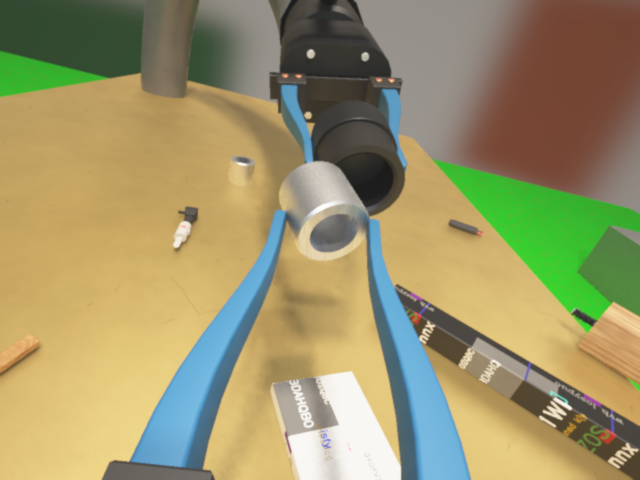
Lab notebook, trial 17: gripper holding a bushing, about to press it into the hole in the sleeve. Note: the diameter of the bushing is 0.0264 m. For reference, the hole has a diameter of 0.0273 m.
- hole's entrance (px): [361, 184]
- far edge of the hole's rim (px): [364, 209]
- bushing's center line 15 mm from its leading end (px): [325, 217]
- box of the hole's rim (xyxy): [329, 155, 394, 210]
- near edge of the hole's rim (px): [358, 156]
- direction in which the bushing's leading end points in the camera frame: [-0.30, -0.67, 0.68]
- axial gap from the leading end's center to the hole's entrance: 13.0 mm
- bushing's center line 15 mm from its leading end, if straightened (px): [315, 217]
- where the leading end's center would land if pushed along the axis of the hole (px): [311, 173]

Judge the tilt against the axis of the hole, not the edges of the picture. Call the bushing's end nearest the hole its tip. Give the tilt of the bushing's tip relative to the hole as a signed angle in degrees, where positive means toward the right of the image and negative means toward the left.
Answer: -13°

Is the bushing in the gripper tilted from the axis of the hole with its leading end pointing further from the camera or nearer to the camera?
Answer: nearer

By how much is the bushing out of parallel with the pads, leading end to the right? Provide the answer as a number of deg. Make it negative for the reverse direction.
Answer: -22

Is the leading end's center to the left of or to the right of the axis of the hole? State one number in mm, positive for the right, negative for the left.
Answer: -19.4

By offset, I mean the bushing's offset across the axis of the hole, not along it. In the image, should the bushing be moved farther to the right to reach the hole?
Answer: Yes

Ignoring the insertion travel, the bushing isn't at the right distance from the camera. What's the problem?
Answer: It's too close to the camera.

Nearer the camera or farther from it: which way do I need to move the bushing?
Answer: Farther from it.
